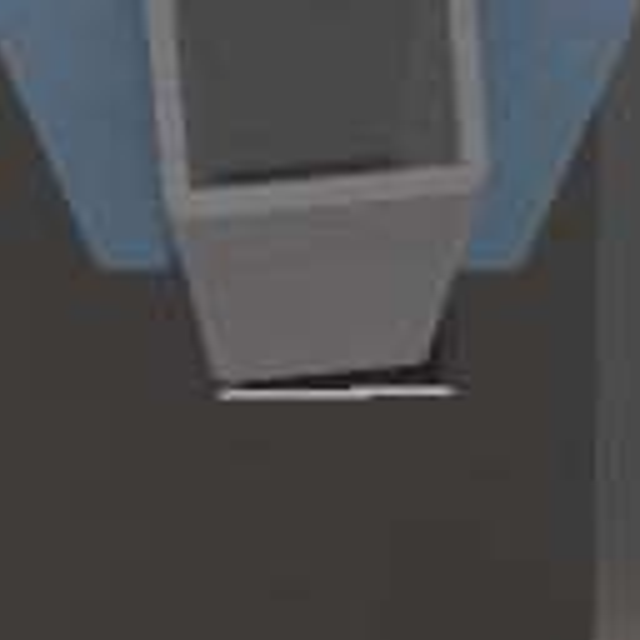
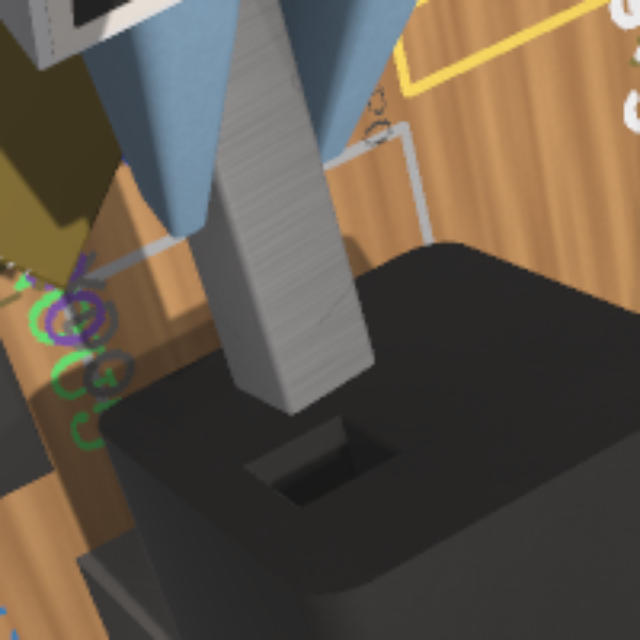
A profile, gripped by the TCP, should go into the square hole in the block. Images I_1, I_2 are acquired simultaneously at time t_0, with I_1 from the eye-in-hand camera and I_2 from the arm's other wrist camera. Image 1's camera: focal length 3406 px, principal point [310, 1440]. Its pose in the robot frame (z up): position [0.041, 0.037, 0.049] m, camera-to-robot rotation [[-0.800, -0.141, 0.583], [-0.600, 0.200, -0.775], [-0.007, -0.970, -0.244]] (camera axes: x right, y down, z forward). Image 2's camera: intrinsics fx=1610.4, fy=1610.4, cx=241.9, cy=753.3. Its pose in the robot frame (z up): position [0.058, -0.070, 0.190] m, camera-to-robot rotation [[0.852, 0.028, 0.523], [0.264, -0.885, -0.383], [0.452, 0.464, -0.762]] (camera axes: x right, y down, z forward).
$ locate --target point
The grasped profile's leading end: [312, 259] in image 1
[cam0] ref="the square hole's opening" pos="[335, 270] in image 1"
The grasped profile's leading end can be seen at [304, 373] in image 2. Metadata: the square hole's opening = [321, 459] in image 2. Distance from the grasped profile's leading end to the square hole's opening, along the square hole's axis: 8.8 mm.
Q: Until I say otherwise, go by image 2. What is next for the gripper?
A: Tilt the profile's tail end 2 deg farther from the camera, pivoting on its tip. Twist it 5 deg clockwise, as seen from its tail end. Shift the profile 1 mm left and 1 mm closer to the camera. Then push it straight in.
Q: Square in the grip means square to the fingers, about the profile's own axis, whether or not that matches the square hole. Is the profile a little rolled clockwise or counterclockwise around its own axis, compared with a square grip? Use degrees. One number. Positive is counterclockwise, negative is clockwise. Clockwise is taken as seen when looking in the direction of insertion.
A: 5
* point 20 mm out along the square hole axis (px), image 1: [326, 228]
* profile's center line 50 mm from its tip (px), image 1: [312, 52]
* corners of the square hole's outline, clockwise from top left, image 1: [221, 151], [448, 149], [447, 387], [224, 389]
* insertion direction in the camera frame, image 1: [0.03, -0.24, 0.97]
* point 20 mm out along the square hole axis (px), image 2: [264, 266]
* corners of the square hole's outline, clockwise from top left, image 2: [247, 466], [340, 416], [398, 452], [300, 505]
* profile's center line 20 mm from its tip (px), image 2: [242, 169]
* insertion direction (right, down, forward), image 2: [0.28, 0.74, 0.61]
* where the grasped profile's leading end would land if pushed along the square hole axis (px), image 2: [327, 454]
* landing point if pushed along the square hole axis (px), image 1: [316, 276]
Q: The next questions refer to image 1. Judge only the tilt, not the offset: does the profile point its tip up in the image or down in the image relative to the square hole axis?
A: down
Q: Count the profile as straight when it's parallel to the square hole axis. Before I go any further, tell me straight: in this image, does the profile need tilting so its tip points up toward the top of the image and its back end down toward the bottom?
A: Yes
